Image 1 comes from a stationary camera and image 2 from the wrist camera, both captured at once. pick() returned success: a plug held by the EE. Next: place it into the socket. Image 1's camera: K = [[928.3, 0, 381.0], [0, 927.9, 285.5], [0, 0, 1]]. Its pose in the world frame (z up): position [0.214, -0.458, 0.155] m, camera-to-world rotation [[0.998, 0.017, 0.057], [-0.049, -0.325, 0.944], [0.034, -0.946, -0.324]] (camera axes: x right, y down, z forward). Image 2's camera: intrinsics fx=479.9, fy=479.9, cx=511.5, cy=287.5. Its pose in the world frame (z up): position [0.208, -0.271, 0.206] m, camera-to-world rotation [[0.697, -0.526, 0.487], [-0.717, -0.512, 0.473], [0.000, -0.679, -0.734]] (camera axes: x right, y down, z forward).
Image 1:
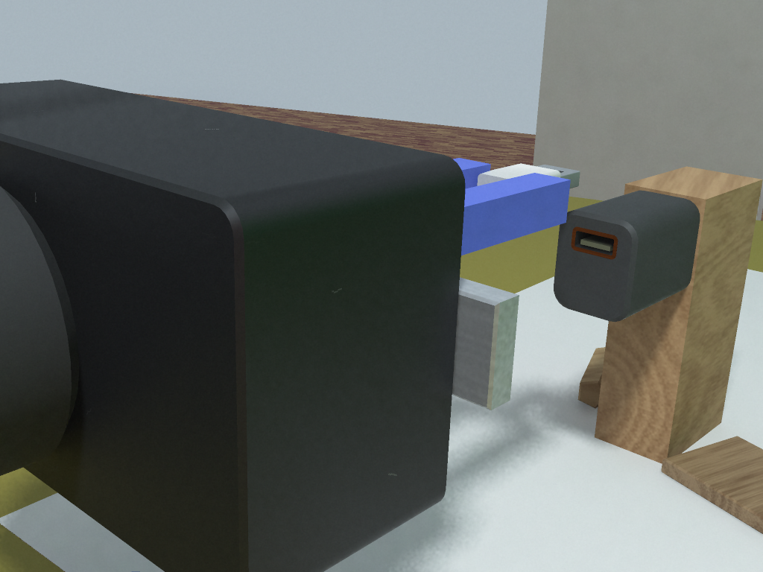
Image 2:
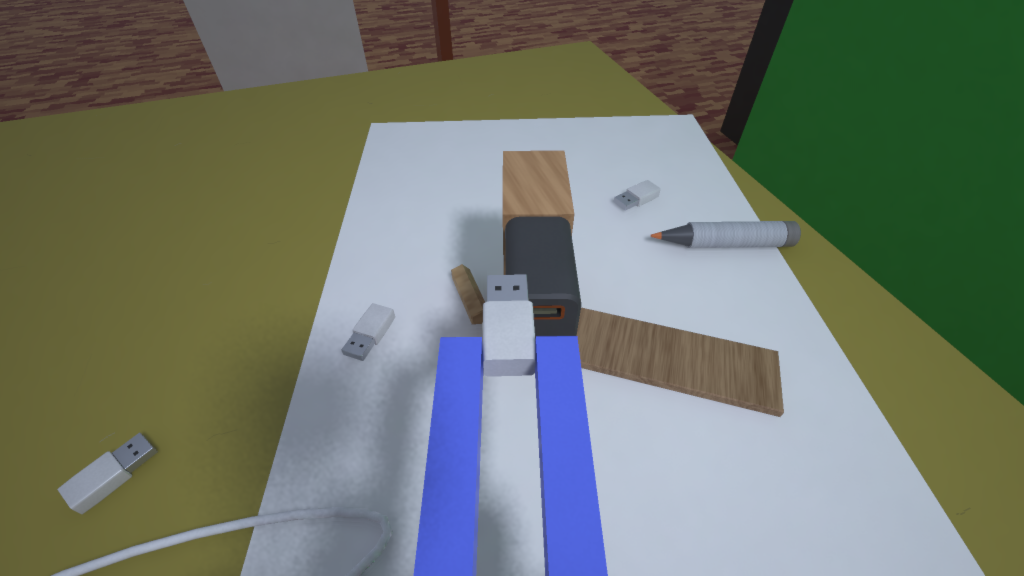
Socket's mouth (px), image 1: (594, 242)
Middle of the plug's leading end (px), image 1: (561, 175)
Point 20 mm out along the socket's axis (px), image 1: (556, 256)
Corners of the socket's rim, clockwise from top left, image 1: (576, 230), (614, 239), (612, 255), (574, 246)
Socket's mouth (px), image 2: (542, 312)
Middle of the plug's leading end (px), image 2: (506, 279)
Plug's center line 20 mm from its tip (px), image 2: (508, 331)
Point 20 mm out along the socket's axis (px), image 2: (546, 362)
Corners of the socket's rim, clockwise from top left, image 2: (524, 308), (561, 307), (560, 317), (524, 317)
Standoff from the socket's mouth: 2 mm
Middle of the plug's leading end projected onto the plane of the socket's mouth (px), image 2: (506, 275)
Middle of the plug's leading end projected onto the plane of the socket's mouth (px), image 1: (564, 174)
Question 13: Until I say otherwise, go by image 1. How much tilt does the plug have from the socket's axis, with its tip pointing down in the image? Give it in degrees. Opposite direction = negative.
0
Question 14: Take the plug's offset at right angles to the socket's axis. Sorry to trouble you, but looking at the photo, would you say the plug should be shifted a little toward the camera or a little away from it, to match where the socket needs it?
toward
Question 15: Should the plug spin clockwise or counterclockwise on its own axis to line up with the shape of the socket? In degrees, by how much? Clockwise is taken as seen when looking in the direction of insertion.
0 degrees
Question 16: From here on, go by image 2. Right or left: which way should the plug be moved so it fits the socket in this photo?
right
